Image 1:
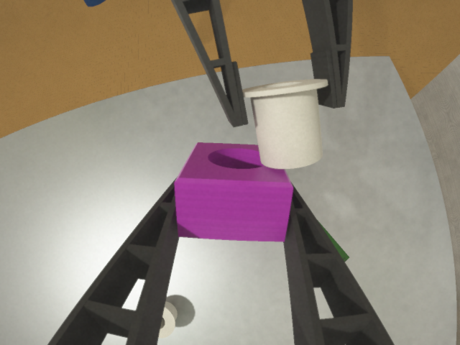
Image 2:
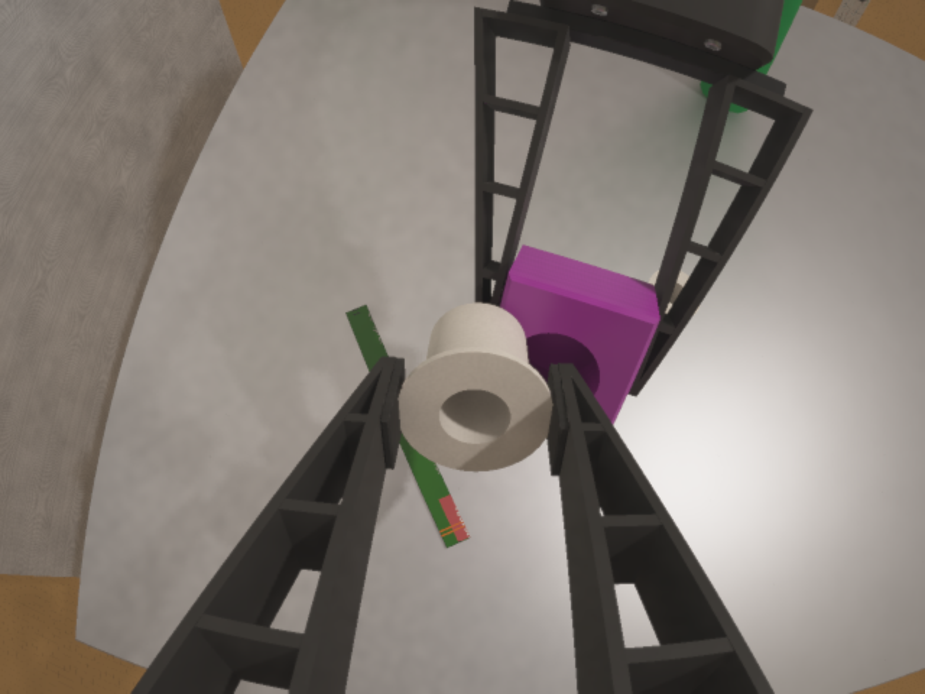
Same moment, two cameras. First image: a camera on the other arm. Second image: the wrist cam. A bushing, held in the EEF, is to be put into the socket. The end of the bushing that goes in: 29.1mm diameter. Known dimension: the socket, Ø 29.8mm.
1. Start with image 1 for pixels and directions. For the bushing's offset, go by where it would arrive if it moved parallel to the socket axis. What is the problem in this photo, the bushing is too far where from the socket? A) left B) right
B
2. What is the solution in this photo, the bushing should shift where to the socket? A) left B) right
A
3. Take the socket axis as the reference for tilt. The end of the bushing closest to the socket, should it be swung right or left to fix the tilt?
It should be swung left.
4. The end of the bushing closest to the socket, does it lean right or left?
It leans right.
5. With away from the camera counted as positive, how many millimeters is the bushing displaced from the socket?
-1.6 mm
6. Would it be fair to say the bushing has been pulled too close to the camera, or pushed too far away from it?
pulled
